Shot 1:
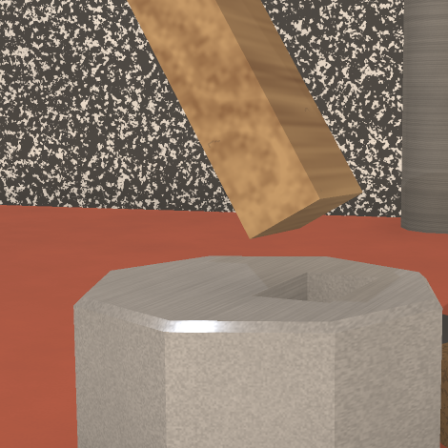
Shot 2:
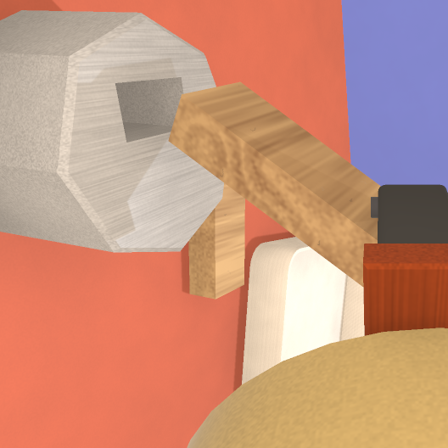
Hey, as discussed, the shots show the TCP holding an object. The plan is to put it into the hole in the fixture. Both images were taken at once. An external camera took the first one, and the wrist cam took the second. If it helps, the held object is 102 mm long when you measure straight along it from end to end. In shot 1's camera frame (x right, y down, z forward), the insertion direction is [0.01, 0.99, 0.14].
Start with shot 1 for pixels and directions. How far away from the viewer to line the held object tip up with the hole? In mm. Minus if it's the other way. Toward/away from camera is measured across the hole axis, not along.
4.1
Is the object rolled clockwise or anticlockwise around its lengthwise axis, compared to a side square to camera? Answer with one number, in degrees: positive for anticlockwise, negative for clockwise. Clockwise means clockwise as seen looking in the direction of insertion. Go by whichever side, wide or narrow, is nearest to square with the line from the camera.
-19
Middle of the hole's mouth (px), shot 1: (317, 286)
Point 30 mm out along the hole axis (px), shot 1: (318, 143)
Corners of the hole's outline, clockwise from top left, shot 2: (115, 83), (181, 77), (188, 127), (126, 142)
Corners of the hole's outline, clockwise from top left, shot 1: (251, 295), (307, 272), (378, 277), (330, 303)
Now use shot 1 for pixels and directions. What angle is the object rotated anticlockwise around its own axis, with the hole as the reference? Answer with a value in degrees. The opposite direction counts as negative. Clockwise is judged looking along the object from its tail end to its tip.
4
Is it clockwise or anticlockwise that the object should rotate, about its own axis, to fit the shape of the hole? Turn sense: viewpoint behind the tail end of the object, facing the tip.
Clockwise
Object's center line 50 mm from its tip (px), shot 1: (199, 5)
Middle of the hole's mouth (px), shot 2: (155, 107)
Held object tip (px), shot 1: (309, 214)
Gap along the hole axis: 15.7 mm
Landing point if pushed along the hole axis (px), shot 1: (308, 290)
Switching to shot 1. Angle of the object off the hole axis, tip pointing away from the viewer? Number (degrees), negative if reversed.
-14
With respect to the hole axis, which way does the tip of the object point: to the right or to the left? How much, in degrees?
Right, 28°
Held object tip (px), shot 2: (206, 109)
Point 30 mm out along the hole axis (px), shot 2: (236, 114)
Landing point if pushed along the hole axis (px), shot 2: (165, 106)
